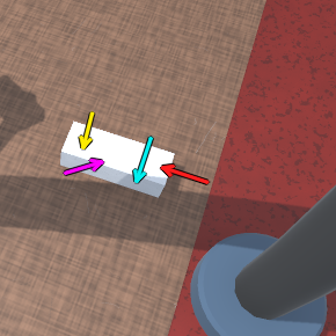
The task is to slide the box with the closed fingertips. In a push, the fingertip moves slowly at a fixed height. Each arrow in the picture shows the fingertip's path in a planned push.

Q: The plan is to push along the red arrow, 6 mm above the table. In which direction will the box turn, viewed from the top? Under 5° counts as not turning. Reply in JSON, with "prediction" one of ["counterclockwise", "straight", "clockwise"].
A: {"prediction": "straight"}
